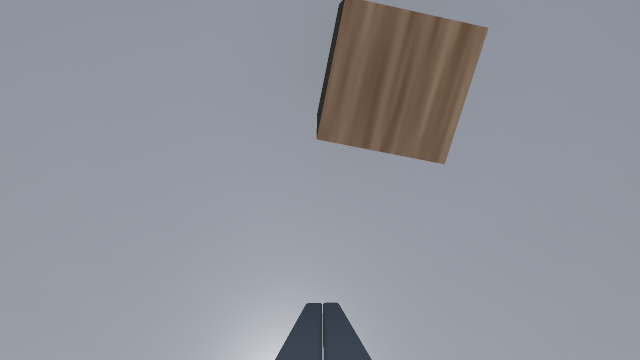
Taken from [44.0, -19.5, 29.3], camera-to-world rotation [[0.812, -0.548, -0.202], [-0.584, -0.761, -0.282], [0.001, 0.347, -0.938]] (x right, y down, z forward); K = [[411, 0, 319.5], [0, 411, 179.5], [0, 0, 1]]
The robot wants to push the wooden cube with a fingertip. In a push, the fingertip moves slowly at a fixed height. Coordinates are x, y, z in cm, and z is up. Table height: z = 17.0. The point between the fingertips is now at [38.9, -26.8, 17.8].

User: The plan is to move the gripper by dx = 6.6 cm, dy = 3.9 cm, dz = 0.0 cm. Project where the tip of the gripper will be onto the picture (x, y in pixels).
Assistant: [432, 97]

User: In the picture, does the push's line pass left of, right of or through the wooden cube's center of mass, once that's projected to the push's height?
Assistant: Right of it

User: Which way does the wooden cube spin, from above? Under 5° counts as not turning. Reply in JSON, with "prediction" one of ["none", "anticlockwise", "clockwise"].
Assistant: {"prediction": "anticlockwise"}

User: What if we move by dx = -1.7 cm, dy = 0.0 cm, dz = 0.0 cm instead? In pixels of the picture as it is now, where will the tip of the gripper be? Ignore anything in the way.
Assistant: [282, 333]
